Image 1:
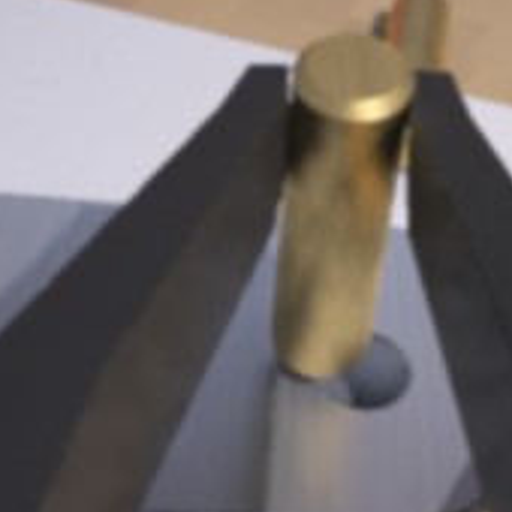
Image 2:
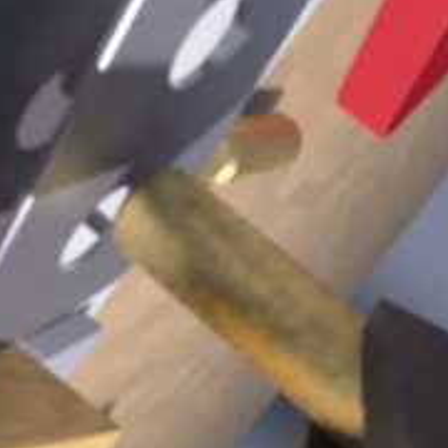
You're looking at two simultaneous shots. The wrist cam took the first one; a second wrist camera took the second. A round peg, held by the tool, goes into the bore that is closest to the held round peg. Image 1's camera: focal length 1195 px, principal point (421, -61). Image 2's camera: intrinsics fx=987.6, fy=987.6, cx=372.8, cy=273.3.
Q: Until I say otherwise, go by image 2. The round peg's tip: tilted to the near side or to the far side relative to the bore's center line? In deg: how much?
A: 10 degrees to the far side
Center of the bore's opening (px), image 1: (361, 368)
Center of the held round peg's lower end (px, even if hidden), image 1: (320, 338)
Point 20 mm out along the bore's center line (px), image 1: (378, 287)
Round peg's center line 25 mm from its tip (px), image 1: (331, 253)
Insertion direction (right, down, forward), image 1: [-0.17, 0.87, 0.46]
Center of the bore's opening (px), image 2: (98, 229)
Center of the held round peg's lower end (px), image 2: (144, 202)
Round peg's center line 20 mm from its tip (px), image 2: (226, 272)
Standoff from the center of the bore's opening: 3.6 mm
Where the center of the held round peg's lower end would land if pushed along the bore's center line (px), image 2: (128, 190)
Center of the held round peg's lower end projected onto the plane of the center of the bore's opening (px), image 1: (317, 352)

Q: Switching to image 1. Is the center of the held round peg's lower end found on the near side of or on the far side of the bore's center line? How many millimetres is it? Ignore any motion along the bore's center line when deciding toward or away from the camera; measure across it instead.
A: 1.8 mm to the far side

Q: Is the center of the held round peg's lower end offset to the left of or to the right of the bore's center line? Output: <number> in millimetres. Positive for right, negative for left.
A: -8.5
